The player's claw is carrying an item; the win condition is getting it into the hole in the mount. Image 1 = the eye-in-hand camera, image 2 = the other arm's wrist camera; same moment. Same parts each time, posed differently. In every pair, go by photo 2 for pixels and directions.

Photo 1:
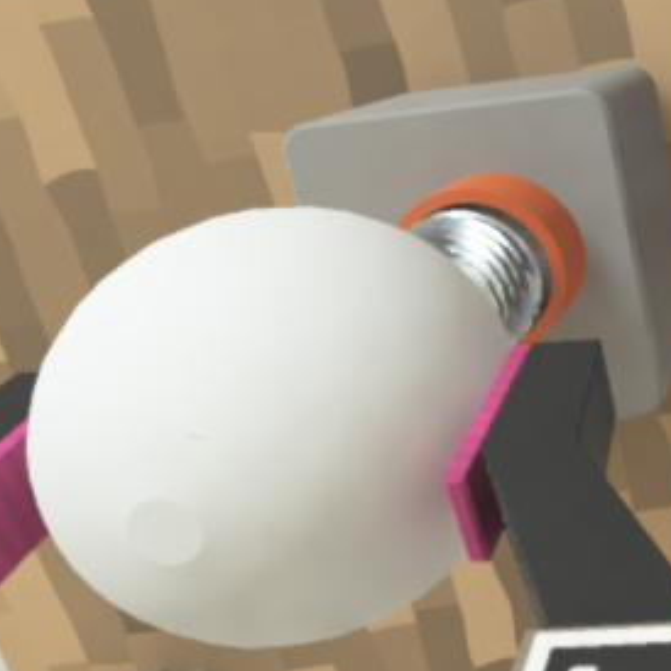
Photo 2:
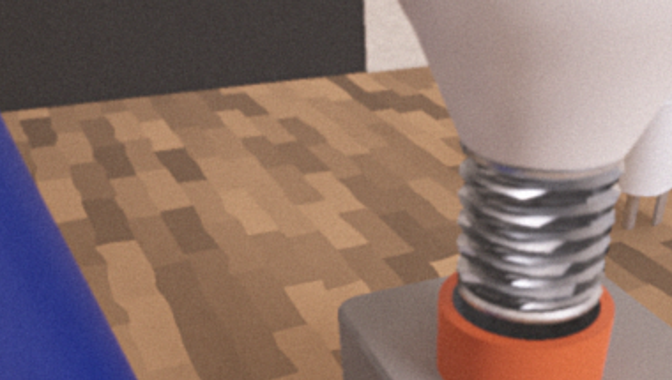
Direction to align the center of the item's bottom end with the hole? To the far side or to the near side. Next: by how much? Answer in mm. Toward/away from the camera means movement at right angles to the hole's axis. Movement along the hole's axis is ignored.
0.0 mm

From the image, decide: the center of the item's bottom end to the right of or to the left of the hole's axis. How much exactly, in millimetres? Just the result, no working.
0.0 mm

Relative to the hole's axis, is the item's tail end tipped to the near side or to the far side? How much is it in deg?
0°
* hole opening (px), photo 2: (526, 299)
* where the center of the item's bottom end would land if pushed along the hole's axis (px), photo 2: (526, 299)

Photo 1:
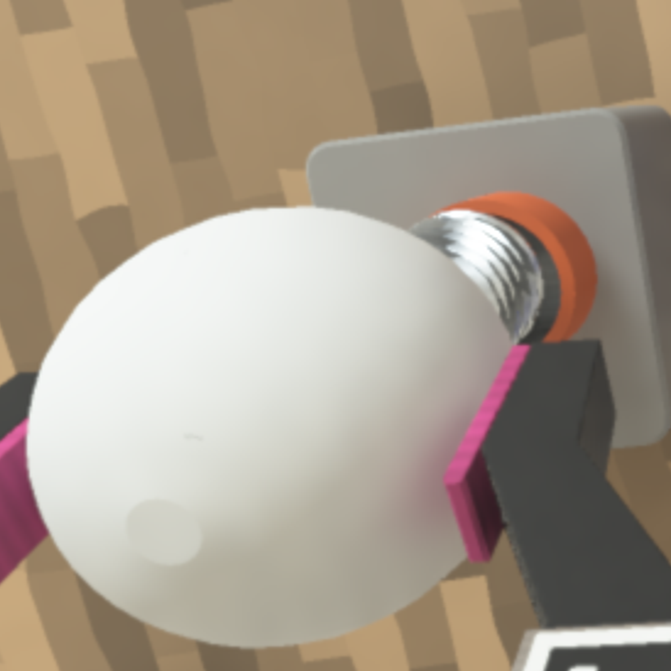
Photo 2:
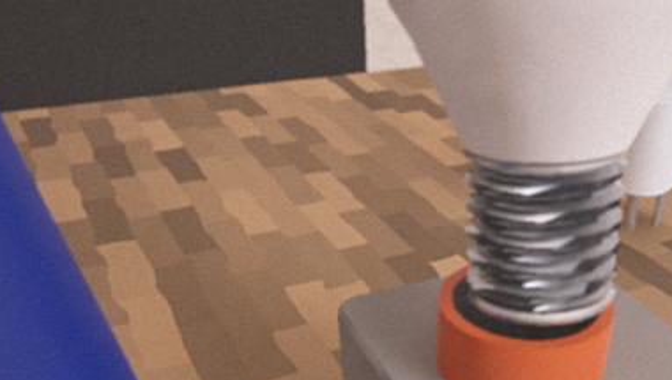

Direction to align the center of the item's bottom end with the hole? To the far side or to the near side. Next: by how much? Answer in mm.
0.9 mm to the far side

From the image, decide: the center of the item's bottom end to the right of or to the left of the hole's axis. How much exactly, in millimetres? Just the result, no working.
2.3 mm right

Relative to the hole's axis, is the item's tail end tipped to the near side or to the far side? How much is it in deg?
5° to the far side
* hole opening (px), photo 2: (526, 299)
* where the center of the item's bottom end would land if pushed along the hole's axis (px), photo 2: (538, 303)

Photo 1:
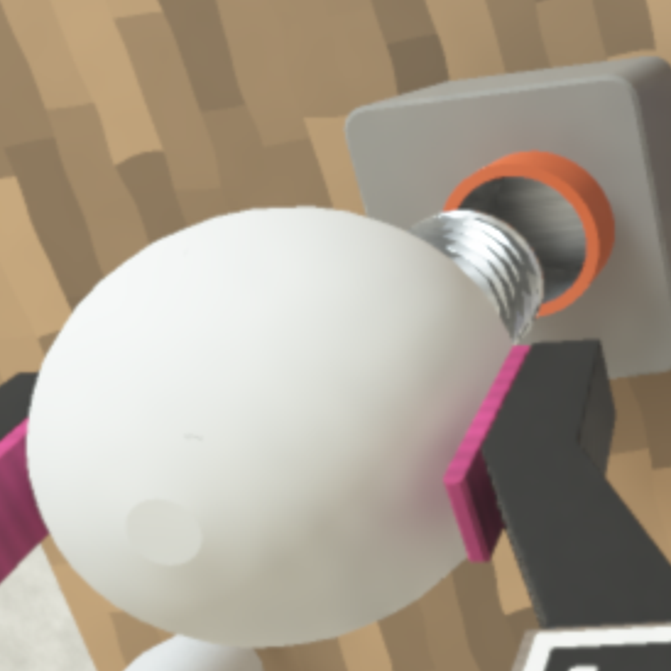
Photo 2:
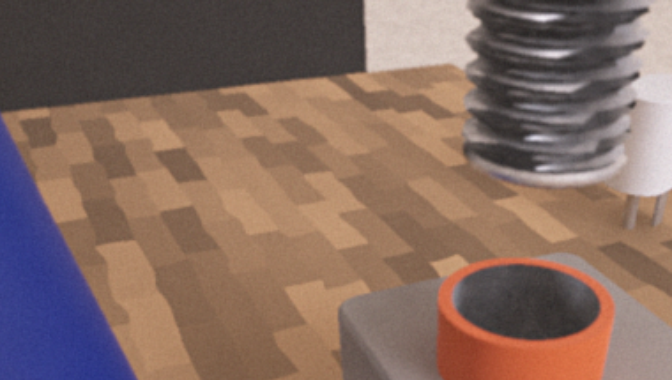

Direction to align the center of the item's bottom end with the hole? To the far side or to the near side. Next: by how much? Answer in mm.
0.0 mm

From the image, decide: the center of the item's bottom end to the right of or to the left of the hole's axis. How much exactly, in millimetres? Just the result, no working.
0.0 mm

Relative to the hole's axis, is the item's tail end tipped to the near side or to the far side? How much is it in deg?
0°
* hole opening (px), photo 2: (526, 299)
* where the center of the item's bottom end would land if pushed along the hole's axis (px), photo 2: (526, 299)

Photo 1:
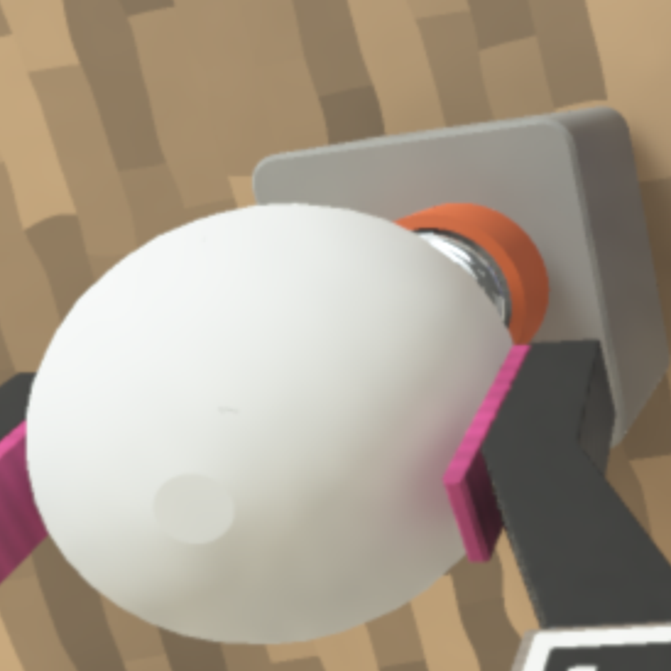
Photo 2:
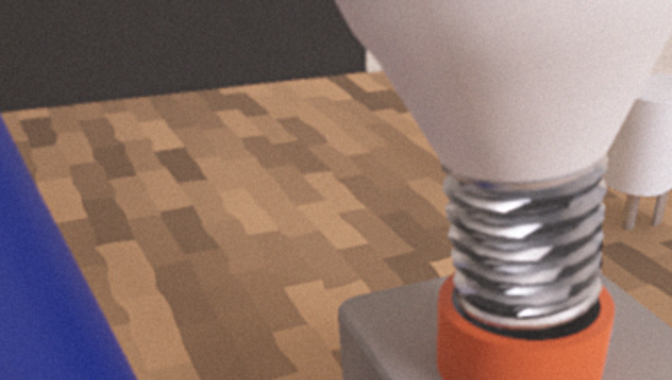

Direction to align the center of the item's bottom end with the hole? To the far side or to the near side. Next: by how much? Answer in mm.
0.1 mm to the far side

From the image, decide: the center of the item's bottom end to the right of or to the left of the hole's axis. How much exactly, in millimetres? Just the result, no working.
0.1 mm right

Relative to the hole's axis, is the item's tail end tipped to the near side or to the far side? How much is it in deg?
3° to the near side
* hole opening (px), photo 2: (526, 299)
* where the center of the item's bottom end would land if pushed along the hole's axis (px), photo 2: (526, 299)

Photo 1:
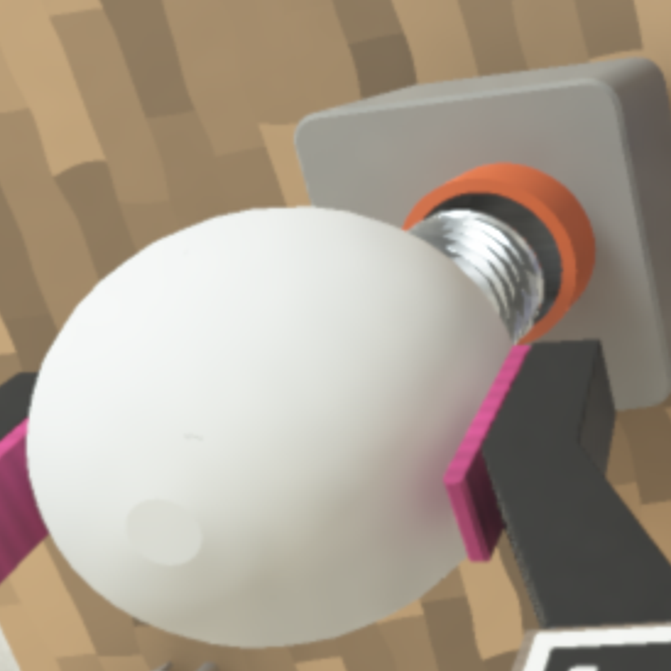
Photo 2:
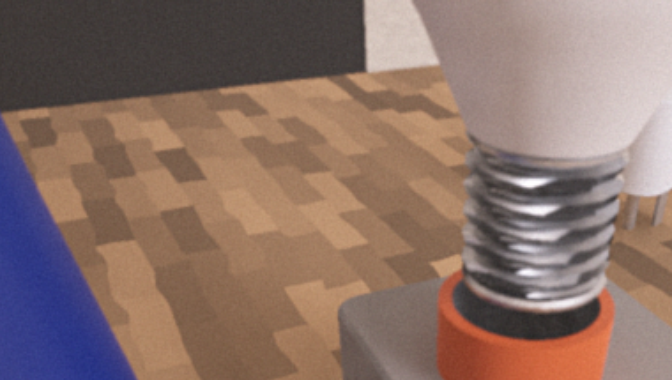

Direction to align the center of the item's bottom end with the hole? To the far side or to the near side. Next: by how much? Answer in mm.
2.2 mm to the near side

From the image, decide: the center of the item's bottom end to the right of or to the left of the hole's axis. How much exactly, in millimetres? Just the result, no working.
0.6 mm right

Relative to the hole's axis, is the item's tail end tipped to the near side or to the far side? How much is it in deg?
0°
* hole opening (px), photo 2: (526, 299)
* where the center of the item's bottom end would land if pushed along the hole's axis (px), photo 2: (530, 293)
